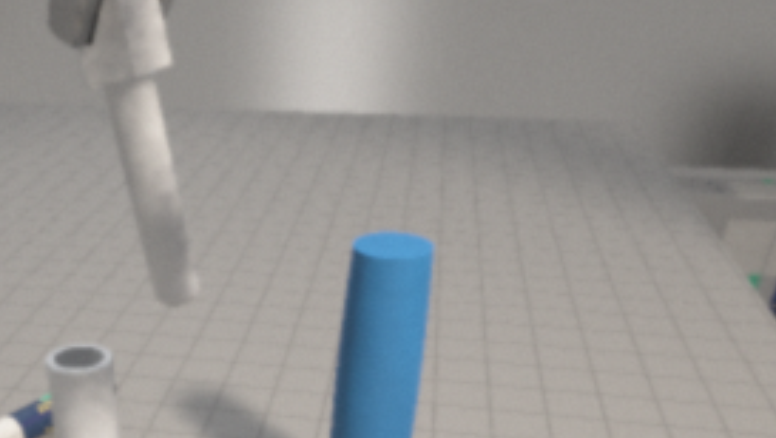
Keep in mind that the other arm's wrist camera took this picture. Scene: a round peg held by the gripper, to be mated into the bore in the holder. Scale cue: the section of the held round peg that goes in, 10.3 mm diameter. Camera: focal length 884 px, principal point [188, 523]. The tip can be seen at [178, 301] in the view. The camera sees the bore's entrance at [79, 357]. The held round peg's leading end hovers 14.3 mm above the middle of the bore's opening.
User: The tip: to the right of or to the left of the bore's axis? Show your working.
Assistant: Tip at [178, 301], bore at [79, 357]
Gap along the axis ≈ 14.3 mm
Pushed straight in, it lands at [180, 359]
Its miss has a component of 100.8 px to the right
Scale that way ≈ 4.22 px/mm
Offset = 100.8 / 4.22 = 23.9 mm
Final answer: right
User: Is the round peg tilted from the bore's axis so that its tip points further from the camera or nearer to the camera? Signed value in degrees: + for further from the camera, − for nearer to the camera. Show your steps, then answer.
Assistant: If it were straight, the round peg would be seen about 68° from end-on
It's seen about 71° from end-on
Its top leans 71 - 68 = 3° further from the camera, so its tip points nearer to the camera
Final answer: -3
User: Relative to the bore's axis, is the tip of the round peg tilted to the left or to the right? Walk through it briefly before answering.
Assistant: Tip at [178, 301]
50 mm back along its center line: [122, 59]
If it were straight, that would be at [171, 54]
The difference has a component of 49.1 px to the left
At about 5.13 px/mm, that's 49.1 / 5.13 = 9.6 mm
Its top leans asin(9.6 / 50) = 11° that way, so its tip points to the right
Final answer: right
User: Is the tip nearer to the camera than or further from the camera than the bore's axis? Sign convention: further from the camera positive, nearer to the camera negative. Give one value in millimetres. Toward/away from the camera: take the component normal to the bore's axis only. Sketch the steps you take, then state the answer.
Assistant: Tip at [178, 301], bore at [79, 357]
Gap along the axis ≈ 14.3 mm
Pushed straight in, it lands at [180, 359]
Its miss has a component of 7.3 px nearer to the camera
Scale that way ≈ 1.85 px/mm
Offset = 7.3 / 1.85 = 3.9 mm
Final answer: -3.9
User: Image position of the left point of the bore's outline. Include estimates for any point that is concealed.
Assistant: [53, 358]
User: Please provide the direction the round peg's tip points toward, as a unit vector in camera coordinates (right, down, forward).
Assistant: [0.22, 0.82, 0.54]
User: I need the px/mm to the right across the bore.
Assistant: 4.2
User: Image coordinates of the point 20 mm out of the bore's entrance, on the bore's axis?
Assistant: [70, 275]
